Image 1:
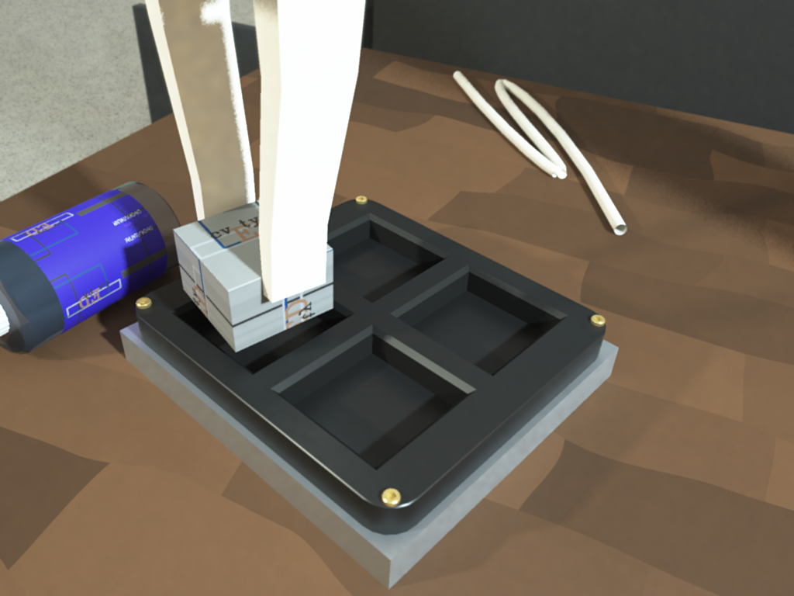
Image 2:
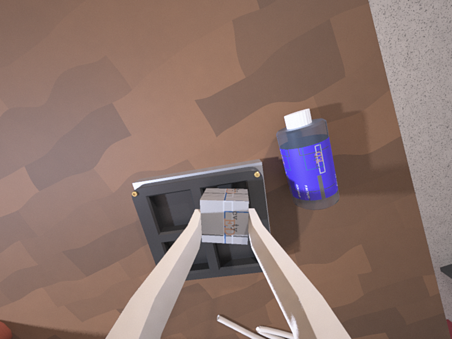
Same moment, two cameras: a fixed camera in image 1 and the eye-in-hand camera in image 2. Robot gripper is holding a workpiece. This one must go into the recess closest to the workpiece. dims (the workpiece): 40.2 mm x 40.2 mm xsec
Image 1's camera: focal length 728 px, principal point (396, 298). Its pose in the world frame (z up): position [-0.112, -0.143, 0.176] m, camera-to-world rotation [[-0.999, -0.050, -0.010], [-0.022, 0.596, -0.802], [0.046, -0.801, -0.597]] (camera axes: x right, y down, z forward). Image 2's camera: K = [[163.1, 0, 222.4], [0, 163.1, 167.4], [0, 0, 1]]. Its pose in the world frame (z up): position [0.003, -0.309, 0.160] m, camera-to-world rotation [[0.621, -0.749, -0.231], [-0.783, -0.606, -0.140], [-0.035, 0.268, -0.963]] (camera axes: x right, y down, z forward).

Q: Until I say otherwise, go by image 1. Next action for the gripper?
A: Swing the workpiece's back end 4° away from the viewer, pivoting on its leading end. Twist it 9° anticlockwise, as seen from its back end. Then push it straight in.
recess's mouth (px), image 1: (263, 312)
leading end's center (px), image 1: (257, 299)
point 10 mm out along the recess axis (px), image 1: (261, 291)
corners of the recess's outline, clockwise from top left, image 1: (177, 311), (271, 264), (347, 313), (253, 369)
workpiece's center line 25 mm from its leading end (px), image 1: (253, 245)
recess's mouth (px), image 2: (227, 205)
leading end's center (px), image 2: (226, 207)
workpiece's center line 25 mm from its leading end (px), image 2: (224, 220)
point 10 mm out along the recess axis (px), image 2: (227, 210)
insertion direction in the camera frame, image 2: [0.04, -0.27, 0.96]
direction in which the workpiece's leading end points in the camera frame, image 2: [0.10, -0.23, 0.97]
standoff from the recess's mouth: 7.4 mm
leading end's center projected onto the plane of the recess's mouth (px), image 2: (226, 203)
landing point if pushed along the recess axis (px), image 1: (259, 314)
